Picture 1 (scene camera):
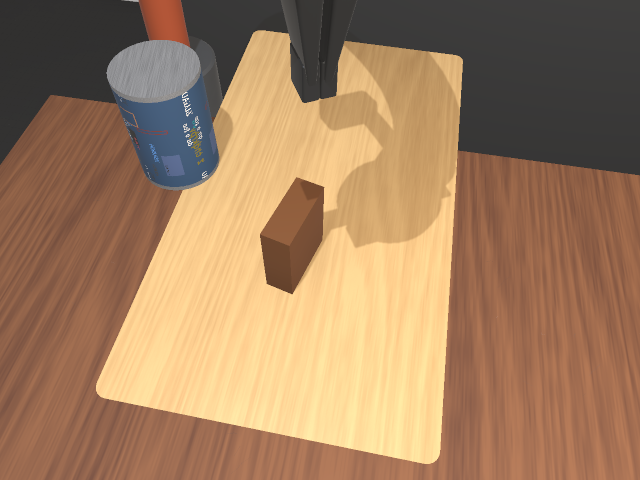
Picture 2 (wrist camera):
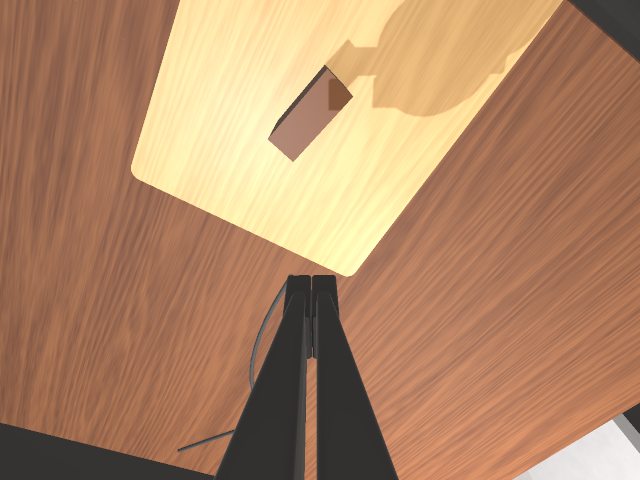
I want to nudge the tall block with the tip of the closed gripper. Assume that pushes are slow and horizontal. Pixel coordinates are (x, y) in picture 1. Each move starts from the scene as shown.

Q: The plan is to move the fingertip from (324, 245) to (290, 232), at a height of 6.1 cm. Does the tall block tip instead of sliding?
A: Yes.

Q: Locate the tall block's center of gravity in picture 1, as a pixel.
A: (294, 237)

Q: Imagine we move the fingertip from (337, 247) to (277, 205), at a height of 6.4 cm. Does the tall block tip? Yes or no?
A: Yes

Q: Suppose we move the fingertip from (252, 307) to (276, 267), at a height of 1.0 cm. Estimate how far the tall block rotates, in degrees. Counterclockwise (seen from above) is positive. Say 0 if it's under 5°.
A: -25

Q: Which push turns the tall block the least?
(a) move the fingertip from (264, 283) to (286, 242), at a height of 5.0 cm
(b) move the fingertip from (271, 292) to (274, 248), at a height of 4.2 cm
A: (a)
